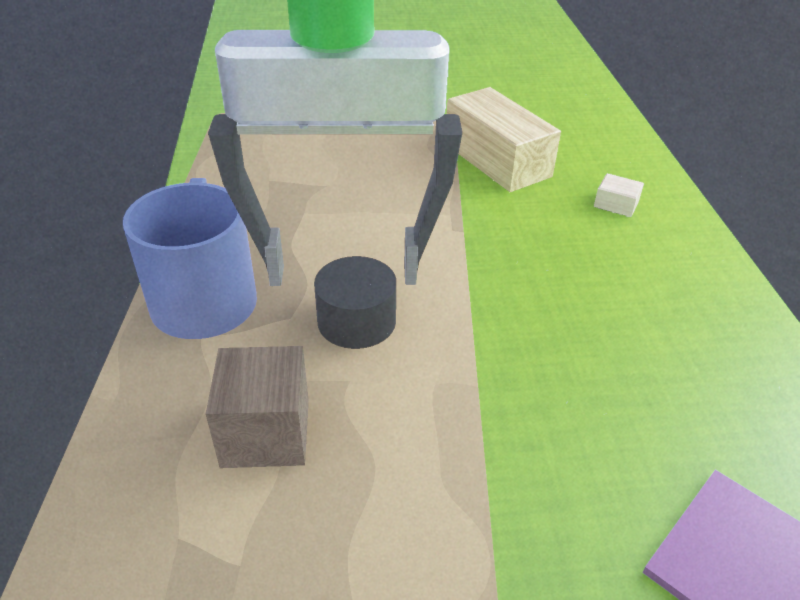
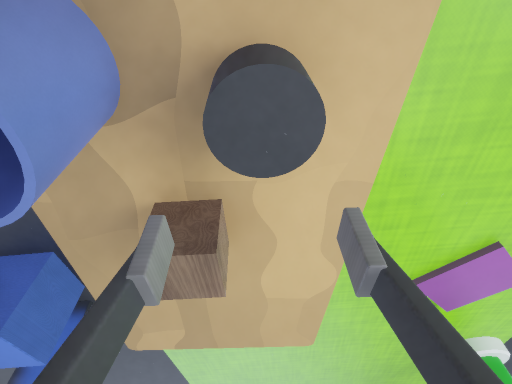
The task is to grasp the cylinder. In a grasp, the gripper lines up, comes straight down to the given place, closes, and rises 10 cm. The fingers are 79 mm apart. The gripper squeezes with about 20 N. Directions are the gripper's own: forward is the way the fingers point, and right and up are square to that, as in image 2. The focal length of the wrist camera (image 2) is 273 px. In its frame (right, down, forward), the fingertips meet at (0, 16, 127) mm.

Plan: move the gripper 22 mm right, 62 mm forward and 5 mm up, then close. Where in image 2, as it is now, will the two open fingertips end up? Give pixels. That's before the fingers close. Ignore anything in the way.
(223, 150) and (348, 146)

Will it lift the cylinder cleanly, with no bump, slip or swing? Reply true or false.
false
